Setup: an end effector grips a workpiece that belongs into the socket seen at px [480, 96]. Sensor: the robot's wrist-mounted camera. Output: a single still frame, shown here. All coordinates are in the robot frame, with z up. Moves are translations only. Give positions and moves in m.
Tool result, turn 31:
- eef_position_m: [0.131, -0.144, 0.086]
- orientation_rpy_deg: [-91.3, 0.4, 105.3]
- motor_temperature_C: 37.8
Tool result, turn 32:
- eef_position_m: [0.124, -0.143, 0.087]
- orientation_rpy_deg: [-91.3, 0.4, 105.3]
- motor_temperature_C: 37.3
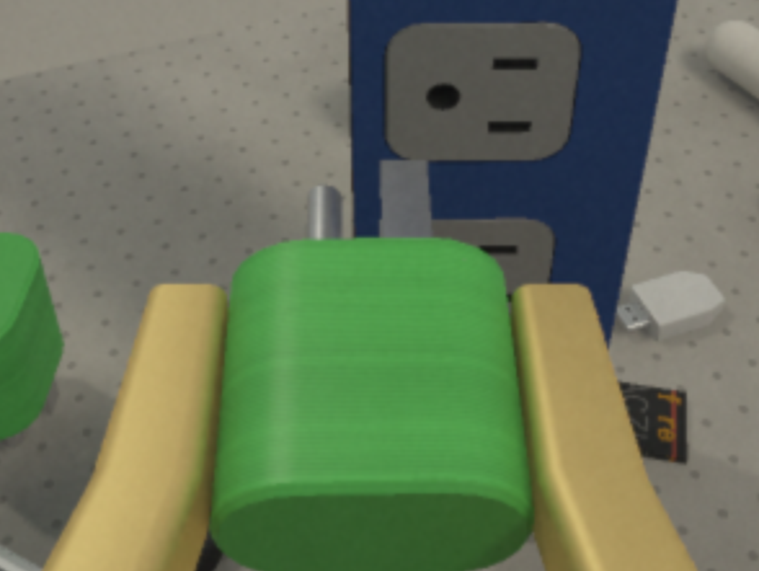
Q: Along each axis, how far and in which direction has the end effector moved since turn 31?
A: [-0.007, 0.001, 0.001]
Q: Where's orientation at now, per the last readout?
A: [-91.3, 0.4, 105.3]
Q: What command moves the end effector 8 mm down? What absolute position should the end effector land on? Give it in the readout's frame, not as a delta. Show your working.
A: Now at [0.124, -0.143, 0.087]
Move by [0.000, 0.000, -0.008]
x: 0.124 + 0.000 = 0.124
y: -0.143 + 0.000 = -0.143
z: 0.087 - 0.008 = 0.079
Final answer: [0.124, -0.143, 0.079]
